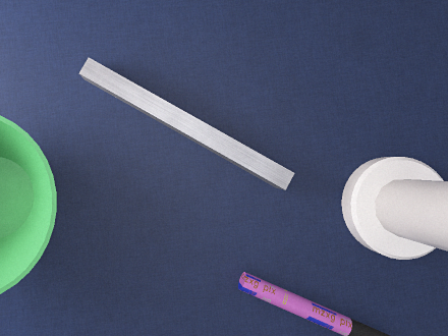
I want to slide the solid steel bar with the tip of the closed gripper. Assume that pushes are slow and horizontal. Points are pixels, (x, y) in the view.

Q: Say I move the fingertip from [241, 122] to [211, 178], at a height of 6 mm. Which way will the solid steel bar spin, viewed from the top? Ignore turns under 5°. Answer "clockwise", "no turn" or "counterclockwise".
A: clockwise
